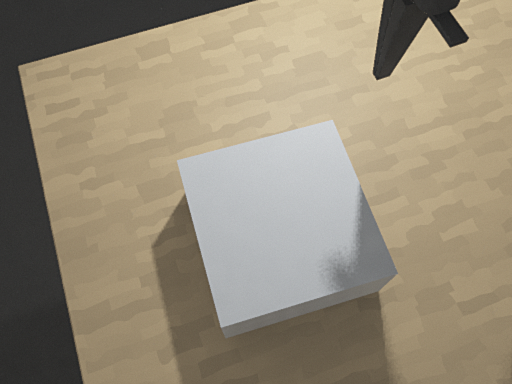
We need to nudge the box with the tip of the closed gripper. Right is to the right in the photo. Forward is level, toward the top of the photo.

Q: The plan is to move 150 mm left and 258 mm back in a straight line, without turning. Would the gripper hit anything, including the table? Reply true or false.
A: false
